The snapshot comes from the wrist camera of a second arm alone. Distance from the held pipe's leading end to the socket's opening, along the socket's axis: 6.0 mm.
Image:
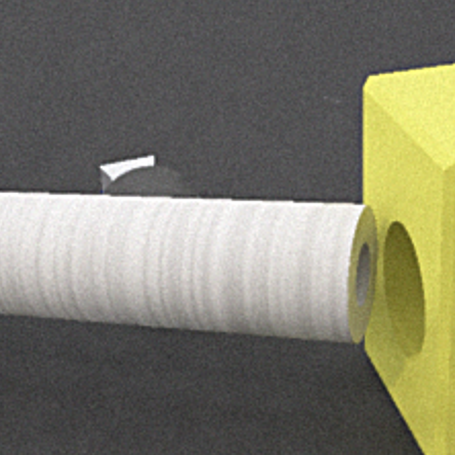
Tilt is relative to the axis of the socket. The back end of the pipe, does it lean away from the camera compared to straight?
Yes

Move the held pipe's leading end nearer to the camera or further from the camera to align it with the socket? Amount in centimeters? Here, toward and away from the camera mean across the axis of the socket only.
Nearer, 0.1 cm

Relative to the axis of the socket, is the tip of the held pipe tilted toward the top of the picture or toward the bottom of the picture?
Down

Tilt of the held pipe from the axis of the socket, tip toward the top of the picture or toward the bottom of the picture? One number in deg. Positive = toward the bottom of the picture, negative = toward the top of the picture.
12

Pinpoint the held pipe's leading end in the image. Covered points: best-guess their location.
[363, 274]

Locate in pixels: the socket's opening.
[403, 290]

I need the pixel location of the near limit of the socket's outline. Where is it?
[423, 288]

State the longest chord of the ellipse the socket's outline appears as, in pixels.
140 px

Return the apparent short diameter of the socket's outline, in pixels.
38 px

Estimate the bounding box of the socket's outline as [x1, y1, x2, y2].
[383, 220, 425, 359]

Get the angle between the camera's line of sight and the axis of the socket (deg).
75°

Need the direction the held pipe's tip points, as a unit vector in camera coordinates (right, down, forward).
[0.92, 0.10, -0.39]

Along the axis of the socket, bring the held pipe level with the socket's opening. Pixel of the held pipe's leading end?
[398, 269]
